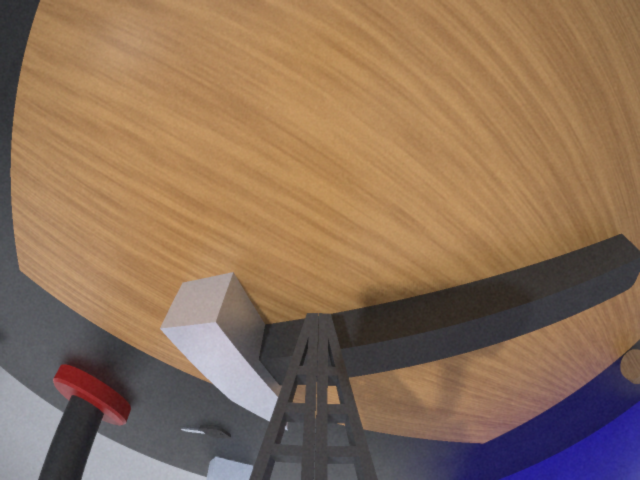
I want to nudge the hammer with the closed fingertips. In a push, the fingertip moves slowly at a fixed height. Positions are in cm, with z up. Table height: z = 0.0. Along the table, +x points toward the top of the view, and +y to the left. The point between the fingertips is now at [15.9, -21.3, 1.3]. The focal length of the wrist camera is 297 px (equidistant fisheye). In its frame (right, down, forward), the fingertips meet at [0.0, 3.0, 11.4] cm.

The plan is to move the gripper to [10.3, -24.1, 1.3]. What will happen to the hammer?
It slides, and turns clockwise by about 45° (seen from above).

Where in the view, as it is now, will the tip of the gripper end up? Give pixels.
[372, 383]

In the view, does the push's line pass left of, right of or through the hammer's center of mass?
Right of it

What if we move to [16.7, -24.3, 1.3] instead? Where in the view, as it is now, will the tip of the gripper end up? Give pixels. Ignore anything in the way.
[398, 301]

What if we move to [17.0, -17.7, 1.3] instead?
[225, 293]
